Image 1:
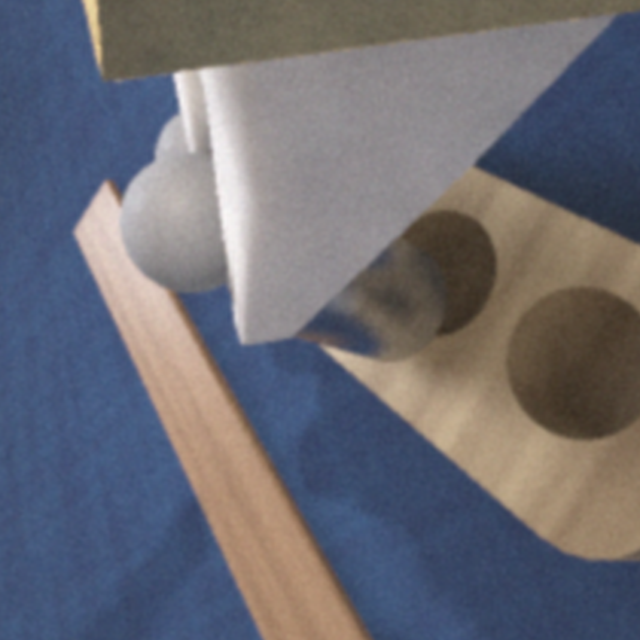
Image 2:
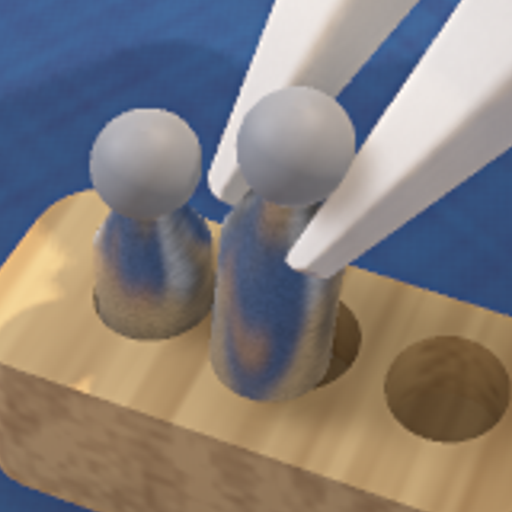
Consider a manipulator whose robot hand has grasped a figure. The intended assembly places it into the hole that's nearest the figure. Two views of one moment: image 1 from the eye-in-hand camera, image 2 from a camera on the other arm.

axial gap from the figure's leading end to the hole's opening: 2.8 mm
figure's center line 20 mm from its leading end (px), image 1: [287, 260]
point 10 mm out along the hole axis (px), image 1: [383, 253]
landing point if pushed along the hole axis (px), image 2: [270, 369]
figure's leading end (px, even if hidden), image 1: [392, 302]
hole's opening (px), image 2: [299, 338]
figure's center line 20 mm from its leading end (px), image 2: [284, 238]
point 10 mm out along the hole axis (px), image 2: [299, 285]
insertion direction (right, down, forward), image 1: [0.78, 0.25, 0.58]
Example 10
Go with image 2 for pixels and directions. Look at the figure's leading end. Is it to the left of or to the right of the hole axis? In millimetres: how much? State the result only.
left, 3.5 mm
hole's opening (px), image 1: [437, 272]
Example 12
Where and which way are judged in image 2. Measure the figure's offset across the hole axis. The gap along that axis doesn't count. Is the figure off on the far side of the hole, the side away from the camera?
No
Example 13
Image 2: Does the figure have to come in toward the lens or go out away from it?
out
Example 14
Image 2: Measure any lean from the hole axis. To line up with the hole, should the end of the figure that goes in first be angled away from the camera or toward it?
away
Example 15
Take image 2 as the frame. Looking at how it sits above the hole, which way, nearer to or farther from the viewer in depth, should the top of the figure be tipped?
Toward the viewer
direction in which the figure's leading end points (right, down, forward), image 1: [0.71, 0.28, 0.64]
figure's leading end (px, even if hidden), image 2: [269, 355]
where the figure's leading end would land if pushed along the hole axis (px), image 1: [406, 306]
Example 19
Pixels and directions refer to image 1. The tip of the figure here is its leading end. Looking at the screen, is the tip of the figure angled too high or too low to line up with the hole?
Too low
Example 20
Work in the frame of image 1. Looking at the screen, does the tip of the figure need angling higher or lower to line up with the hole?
Higher
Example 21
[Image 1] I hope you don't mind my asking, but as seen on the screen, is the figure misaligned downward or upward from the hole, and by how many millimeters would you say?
Downward, 5.0 mm
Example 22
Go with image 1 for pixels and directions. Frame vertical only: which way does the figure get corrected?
Toward the top
